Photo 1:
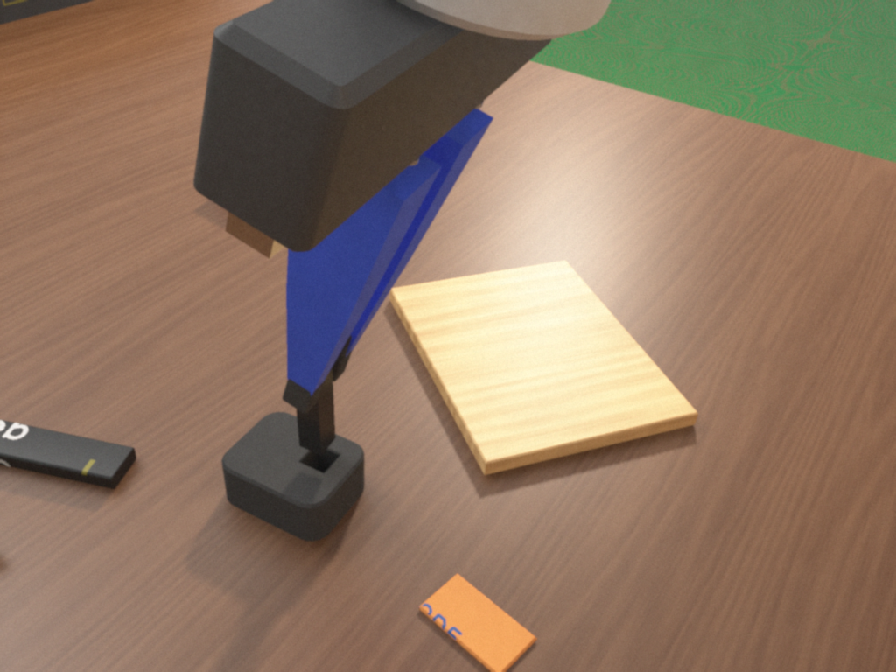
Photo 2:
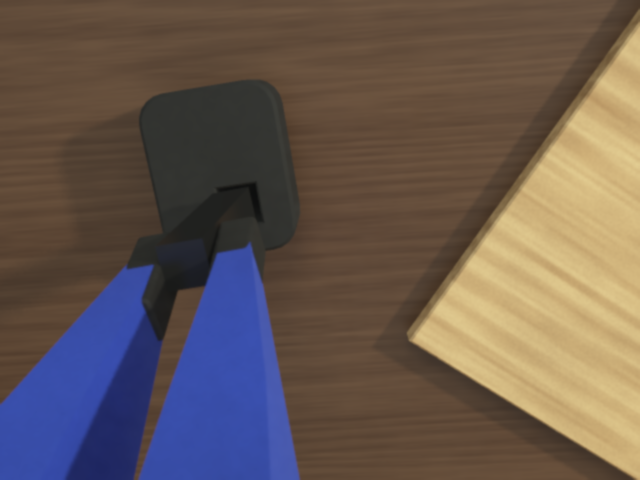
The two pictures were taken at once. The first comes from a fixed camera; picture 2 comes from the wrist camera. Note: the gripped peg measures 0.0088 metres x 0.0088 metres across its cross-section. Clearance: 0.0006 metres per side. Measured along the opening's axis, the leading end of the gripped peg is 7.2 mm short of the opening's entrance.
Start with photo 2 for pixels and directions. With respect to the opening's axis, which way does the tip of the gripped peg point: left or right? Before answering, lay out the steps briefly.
Tip at (234, 208)
30 mm back along its center line: (201, 246)
If it were straight, that would be at (211, 238)
The difference has a component of 10.5 px left
At about 5.14 px/mm, that's 10.5 / 5.14 = 2.0 mm
Its back end leans asin(2.0 / 30) = 4° that way, so its tip points right
Answer: Right
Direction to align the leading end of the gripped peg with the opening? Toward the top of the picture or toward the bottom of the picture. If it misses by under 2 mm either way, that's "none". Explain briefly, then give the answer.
Tip at (234, 208), opening at (239, 205)
Gap along the axis ≈ 7.2 mm
Pushed straight in, it lands at (238, 202)
Its miss has a component of 3.4 px toward the top of the picture
Scale that way ≈ 3.97 px/mm
Offset = 3.4 / 3.97 = 0.9 mm
Answer: none
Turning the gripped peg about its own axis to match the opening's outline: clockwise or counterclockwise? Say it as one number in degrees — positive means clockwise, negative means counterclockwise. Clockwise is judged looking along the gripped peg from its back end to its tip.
2
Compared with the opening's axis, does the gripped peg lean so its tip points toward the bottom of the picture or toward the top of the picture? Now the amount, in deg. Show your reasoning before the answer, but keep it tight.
Tip at (234, 208)
30 mm back along its center line: (201, 246)
If it were straight, that would be at (211, 238)
The difference has a component of 8.0 px toward the bottom of the picture
At about 5.01 px/mm, that's 8.0 / 5.01 = 1.6 mm
Its back end leans asin(1.6 / 30) = 3° that way, so its tip points toward the top of the picture
Answer: 3° up
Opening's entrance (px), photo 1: (320, 458)
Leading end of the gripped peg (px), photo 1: (317, 442)
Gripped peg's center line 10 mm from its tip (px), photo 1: (316, 422)
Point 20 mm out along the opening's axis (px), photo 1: (318, 415)
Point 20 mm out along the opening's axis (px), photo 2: (226, 223)
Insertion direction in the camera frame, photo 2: [0.02, -0.24, 0.97]
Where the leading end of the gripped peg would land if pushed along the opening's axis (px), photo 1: (318, 457)
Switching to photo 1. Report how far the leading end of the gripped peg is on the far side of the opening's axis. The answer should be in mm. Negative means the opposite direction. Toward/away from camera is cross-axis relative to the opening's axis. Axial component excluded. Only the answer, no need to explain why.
0.6
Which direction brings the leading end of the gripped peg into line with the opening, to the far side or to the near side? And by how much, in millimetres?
0.6 mm to the near side
